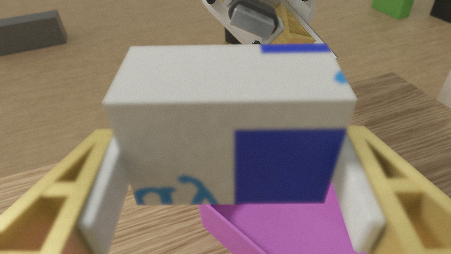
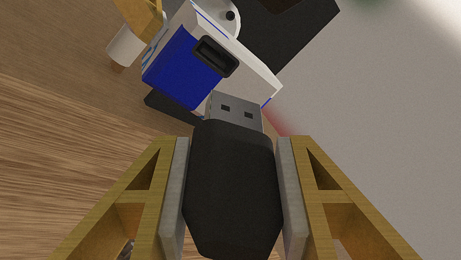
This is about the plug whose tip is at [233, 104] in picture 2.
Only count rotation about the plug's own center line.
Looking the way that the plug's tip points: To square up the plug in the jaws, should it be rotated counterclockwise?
yes

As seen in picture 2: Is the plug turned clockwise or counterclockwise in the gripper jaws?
clockwise
